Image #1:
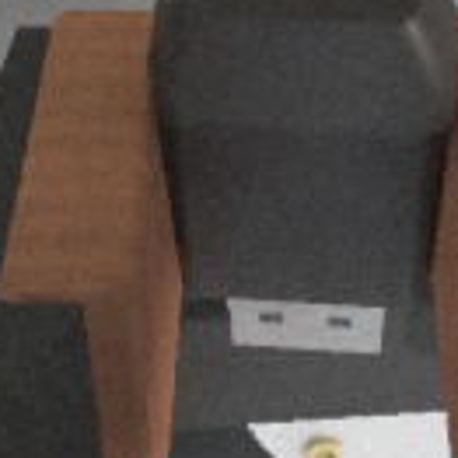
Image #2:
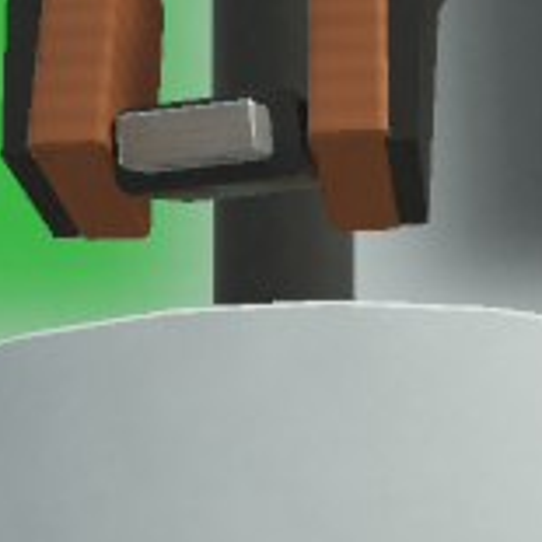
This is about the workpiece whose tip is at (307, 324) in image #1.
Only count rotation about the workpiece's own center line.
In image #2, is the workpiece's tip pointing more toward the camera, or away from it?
toward

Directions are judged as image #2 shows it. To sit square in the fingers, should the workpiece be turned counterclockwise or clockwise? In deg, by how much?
clockwise, 5°
